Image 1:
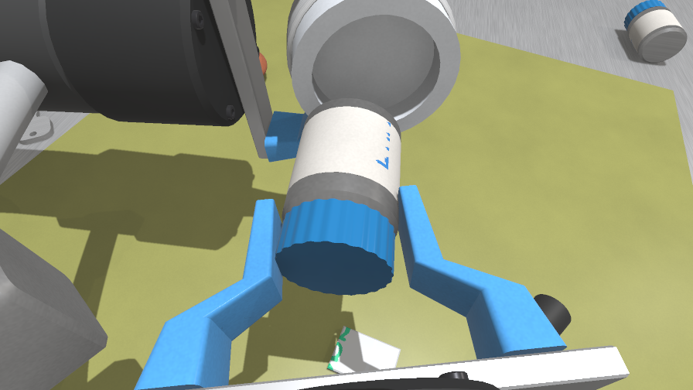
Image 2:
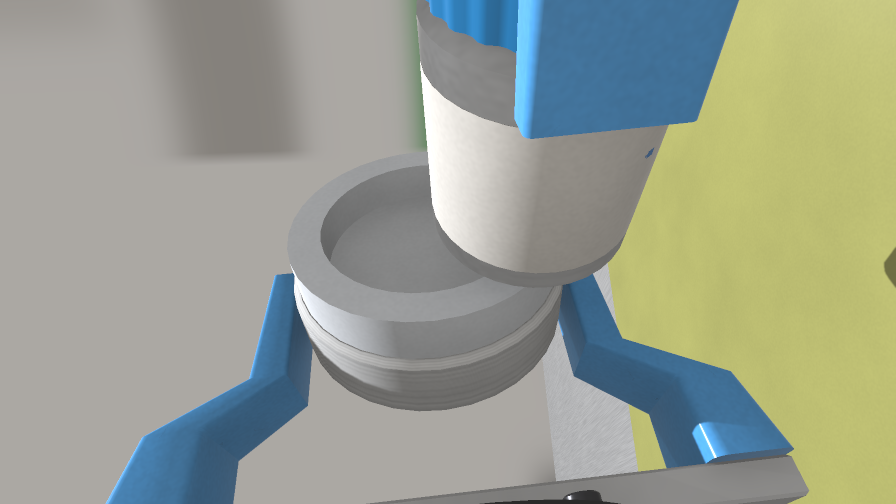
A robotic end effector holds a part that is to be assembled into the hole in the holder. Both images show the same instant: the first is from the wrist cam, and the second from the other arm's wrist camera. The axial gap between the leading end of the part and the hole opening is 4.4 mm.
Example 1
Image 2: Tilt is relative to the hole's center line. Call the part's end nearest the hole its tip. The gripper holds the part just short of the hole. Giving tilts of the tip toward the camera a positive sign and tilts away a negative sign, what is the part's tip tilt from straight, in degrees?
-11°

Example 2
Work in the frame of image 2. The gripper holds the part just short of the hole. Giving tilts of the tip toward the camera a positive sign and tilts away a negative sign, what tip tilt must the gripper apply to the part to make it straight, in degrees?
+11°

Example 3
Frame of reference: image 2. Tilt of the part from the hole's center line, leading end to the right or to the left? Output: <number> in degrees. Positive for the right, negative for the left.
-2

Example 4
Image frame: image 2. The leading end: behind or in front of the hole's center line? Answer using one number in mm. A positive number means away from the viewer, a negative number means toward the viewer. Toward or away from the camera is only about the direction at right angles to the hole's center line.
-6

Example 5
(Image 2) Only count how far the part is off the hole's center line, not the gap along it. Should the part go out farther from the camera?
Yes
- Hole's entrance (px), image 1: [376, 77]
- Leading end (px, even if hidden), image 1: [352, 133]
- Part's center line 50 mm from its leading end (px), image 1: [333, 267]
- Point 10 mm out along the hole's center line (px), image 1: [380, 98]
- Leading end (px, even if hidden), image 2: [527, 216]
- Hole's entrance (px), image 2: [423, 219]
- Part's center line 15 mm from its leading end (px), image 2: [536, 149]
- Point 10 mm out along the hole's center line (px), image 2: [418, 174]
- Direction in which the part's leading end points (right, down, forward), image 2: [0.03, 0.61, 0.79]
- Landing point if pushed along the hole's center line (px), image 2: [526, 235]
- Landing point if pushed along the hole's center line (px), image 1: [351, 124]
